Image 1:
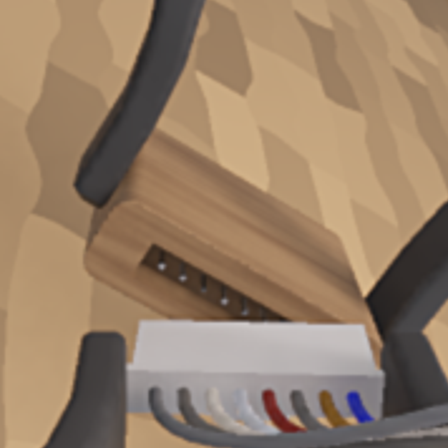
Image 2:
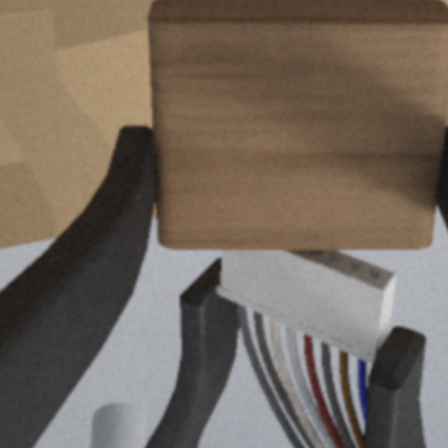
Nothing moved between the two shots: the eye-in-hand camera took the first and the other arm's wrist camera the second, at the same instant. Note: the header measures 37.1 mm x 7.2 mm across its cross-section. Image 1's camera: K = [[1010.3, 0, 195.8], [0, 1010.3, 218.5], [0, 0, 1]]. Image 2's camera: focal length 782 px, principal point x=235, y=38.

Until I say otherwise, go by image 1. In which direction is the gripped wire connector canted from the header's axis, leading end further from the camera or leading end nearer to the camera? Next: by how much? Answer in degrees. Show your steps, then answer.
Leading end at x=250, y=340
10 mm back along its center line: x=252, y=368
If it were straight, that would be at x=255, y=371
The difference has a component of 2.6 px nearer to the camera
At about 5.56 px/mm, that's 2.6 / 5.56 = 0.5 mm
Its rear end leans asin(0.5 / 10) = 3° that way, so its leading end points further from the camera
Answer: 3° further
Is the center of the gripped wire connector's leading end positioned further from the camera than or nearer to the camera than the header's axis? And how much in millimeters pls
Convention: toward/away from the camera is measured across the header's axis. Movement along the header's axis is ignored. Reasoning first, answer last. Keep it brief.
Image 1: leading end at x=250, y=340, header at x=235, y=311
Image 2: leading end at x=307, y=248, header at x=293, y=225
Let g be the gap along the axis, d the offset away from image 1's camera, and s the offset to the right in image 1
s ≈ 2.0 mm
In image 1 it looks 5.0 mm out along the axis: 0.46 g + 0.89 d - 0.01 s = 5.0
In image 2 it looks 4.5 mm out along the axis: 0.82 g - 0.47 d + 0.32 s = 4.5
Solving: g = 6.1 mm, d = 2.5 mm
Answer: 2.5 mm further
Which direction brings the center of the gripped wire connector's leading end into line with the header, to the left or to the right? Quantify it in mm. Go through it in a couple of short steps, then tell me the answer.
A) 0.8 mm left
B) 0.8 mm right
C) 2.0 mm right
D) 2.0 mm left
Leading end at x=250, y=340, header at x=235, y=311
Gap along the axis ≈ 6.2 mm
Pushed straight in, it lands at x=248, y=322
Its miss has a component of 11.8 px to the right
Scale that way ≈ 5.85 px/mm
Offset = 11.8 / 5.85 = 2.0 mm
Answer: D
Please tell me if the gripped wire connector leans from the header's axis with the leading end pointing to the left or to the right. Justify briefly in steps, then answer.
Leading end at x=250, y=340
10 mm back along its center line: x=252, y=368
If it were straight, that would be at x=255, y=371
The difference has a component of 2.3 px to the left
At about 6.39 px/mm, that's 2.3 / 6.39 = 0.4 mm
Its rear end leans asin(0.4 / 10) = 2° that way, so its leading end points to the right
Answer: Right
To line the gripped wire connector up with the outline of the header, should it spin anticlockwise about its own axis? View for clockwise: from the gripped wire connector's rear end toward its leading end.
No
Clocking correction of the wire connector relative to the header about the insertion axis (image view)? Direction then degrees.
CW 31 deg
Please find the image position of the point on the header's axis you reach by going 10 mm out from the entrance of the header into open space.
x=238, y=339
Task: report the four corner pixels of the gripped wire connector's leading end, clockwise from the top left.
x=140, y=319, x=362, y=324, x=360, y=360, x=140, y=356
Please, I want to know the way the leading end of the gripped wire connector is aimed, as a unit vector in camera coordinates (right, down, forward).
[0.03, -0.33, 0.94]
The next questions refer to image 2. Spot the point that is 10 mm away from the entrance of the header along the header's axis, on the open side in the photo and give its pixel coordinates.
x=292, y=265
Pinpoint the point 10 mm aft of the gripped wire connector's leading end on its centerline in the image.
x=303, y=287
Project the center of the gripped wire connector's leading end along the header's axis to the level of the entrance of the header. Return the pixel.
x=308, y=223
